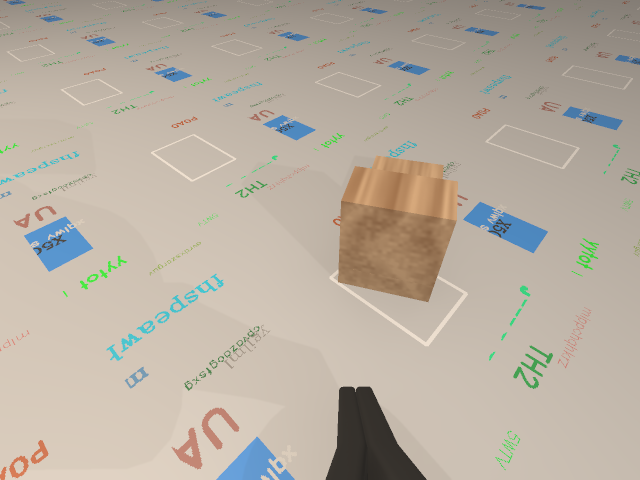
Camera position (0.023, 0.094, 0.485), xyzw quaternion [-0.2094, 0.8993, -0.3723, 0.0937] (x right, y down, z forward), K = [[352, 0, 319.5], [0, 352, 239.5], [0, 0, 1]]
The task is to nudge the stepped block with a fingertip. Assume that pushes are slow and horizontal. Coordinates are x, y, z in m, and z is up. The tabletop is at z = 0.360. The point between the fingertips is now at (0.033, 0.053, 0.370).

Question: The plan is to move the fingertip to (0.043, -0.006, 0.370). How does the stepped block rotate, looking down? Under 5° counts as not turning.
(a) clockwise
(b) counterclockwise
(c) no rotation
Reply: c
